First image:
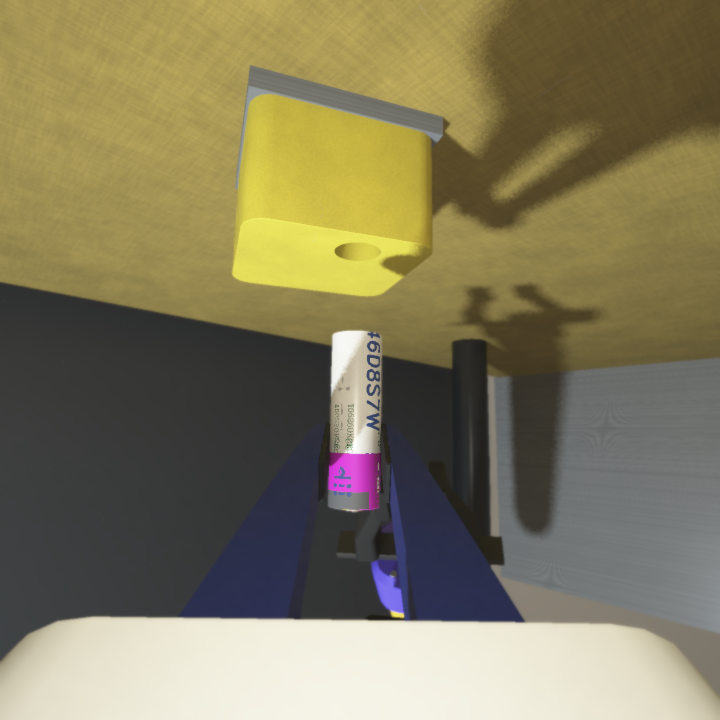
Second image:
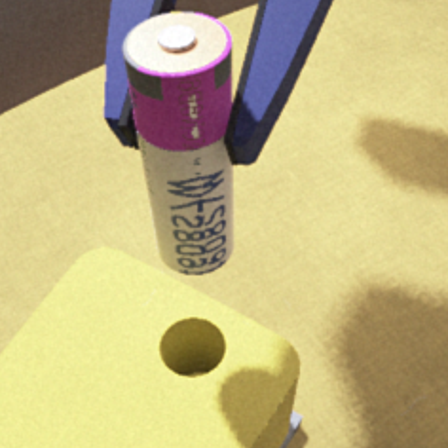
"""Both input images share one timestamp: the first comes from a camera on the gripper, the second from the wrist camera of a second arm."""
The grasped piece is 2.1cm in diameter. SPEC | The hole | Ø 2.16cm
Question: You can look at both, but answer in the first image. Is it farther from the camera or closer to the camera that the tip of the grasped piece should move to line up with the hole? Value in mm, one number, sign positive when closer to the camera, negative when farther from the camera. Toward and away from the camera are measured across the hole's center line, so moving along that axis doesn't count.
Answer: -11

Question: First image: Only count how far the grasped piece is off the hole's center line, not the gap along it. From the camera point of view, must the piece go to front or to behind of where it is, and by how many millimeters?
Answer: To behind, 11 mm
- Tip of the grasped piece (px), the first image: [357, 335]
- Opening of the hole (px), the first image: [357, 252]
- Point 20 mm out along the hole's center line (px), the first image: [356, 293]
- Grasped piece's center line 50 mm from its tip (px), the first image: [355, 455]
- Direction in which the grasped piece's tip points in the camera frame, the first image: [0.02, -0.99, 0.17]
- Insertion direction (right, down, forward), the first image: [0.02, -0.99, 0.17]
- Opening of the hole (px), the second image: [192, 346]
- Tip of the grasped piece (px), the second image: [195, 244]
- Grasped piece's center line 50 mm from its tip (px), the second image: [183, 112]
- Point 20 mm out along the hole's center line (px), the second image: [188, 315]
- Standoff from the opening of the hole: 42 mm
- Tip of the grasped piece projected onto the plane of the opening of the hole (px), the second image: [202, 318]
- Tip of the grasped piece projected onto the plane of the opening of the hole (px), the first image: [358, 242]

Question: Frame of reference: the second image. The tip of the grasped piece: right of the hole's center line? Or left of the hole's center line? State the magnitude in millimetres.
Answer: Right, 4 mm
